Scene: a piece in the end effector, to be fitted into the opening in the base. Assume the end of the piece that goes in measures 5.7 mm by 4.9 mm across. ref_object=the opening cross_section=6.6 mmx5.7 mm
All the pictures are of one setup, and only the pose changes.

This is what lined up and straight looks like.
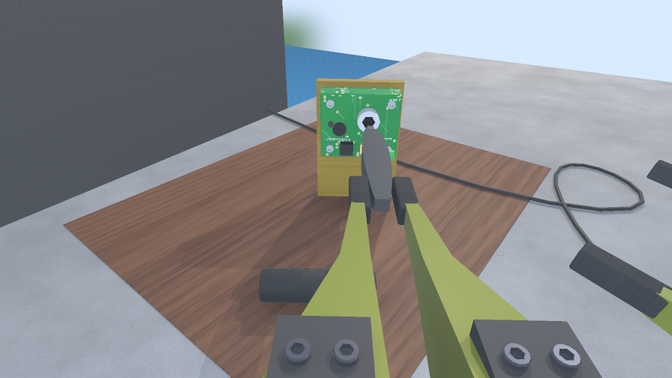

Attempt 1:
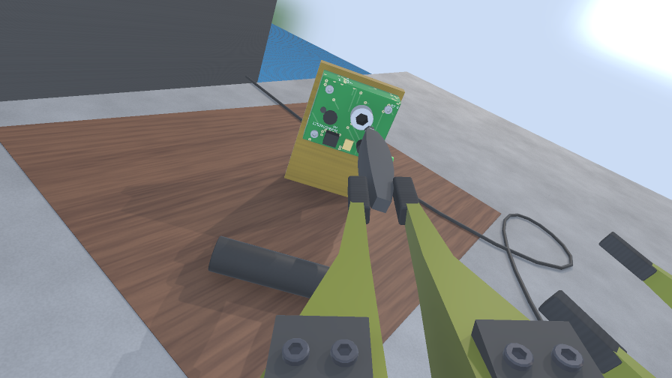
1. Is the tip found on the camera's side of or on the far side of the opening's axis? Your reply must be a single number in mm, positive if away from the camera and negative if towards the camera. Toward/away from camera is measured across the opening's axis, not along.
3.7

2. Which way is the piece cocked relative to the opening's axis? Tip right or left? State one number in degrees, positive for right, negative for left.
0

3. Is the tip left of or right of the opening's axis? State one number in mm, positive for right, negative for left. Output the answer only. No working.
3.1

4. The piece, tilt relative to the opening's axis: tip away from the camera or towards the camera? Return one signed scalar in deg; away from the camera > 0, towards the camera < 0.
0

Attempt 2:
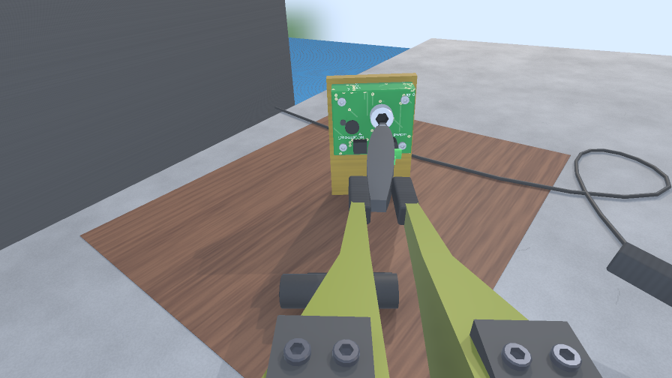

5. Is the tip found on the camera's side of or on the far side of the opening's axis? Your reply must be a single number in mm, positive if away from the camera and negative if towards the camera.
1.4

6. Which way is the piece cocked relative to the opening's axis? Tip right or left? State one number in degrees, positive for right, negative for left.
6

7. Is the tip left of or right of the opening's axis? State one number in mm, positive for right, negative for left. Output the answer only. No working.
-0.7

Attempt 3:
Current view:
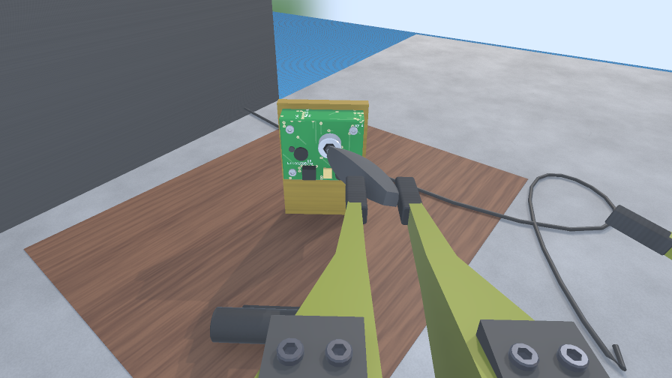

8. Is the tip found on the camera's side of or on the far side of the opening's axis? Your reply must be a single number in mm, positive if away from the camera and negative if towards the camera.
-0.2

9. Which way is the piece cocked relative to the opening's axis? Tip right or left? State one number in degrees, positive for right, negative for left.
-18

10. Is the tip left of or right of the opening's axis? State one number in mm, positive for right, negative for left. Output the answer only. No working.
0.2

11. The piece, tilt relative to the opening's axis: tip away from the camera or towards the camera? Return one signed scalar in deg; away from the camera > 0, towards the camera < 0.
15

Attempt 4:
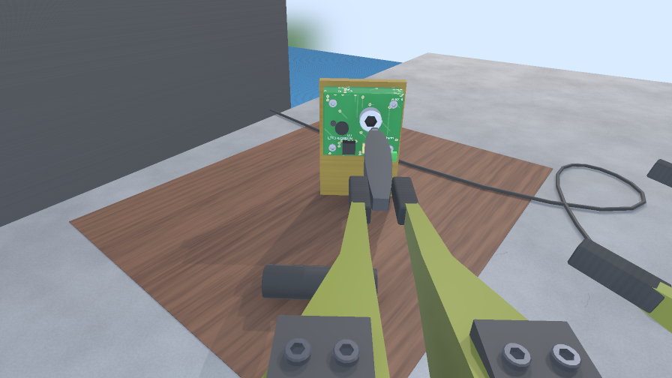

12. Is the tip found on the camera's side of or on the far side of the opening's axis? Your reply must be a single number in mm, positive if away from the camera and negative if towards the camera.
0.9

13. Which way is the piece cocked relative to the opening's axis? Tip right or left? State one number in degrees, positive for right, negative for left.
2

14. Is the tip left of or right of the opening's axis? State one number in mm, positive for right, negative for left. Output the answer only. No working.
1.0

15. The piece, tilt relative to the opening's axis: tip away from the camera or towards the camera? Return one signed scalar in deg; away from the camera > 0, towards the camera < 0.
1

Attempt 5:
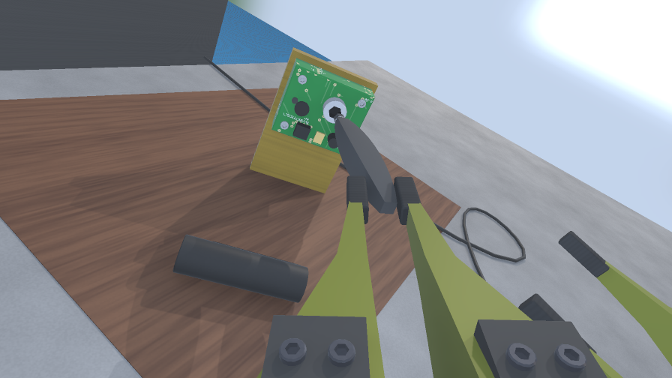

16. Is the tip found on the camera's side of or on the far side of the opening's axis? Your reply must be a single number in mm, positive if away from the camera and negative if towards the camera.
0.8

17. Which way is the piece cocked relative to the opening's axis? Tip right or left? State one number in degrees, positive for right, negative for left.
-9

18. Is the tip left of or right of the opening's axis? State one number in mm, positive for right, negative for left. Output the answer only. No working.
1.2

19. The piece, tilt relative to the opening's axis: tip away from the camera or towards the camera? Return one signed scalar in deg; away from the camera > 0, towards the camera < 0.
-6

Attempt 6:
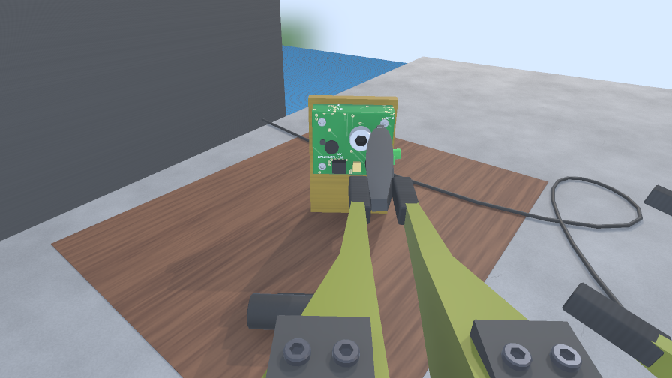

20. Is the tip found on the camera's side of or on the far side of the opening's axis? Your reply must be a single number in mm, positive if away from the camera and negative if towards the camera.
-5.7

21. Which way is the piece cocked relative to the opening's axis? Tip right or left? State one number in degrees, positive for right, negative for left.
5

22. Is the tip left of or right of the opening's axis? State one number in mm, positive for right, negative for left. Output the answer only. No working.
11.0

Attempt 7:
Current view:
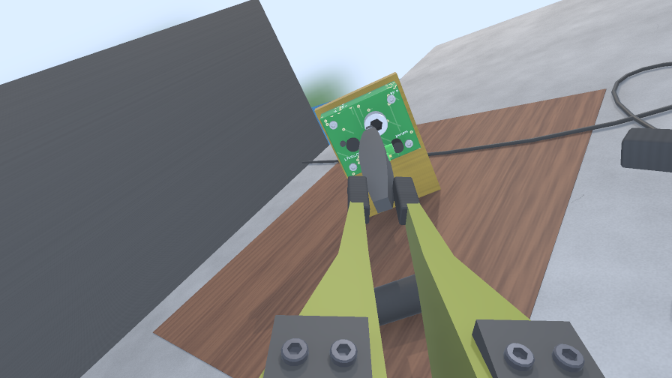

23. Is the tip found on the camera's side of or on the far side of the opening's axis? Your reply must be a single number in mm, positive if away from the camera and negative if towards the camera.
0.5

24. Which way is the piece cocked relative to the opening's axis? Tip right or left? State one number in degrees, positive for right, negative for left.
2

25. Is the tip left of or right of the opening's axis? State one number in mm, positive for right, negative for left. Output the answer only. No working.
-3.6

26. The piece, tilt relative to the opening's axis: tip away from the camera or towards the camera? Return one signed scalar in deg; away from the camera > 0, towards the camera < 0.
-6
